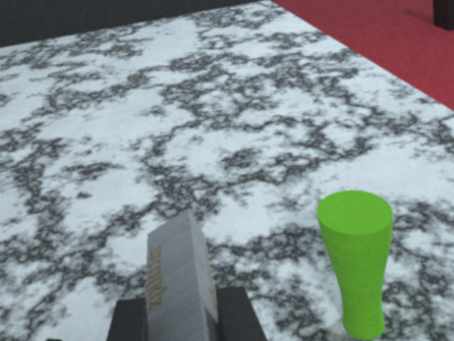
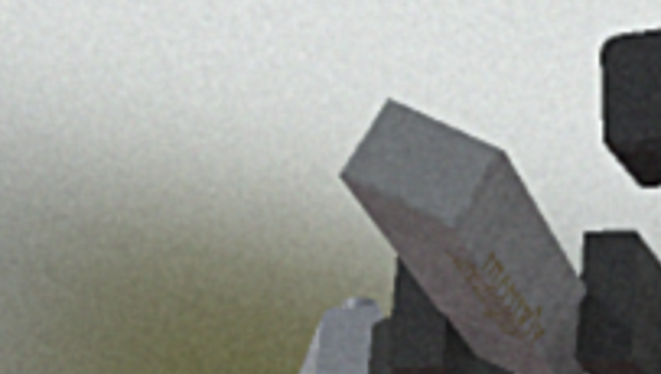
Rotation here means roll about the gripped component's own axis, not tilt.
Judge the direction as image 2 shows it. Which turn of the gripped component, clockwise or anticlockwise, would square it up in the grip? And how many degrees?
27.2° anticlockwise

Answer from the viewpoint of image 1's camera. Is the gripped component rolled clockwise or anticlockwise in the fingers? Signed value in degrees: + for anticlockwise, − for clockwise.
27.2

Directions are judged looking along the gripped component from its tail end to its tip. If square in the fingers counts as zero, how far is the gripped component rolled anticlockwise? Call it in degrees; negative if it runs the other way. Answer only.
27.2

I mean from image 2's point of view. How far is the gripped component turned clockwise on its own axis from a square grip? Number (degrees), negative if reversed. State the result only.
27.2
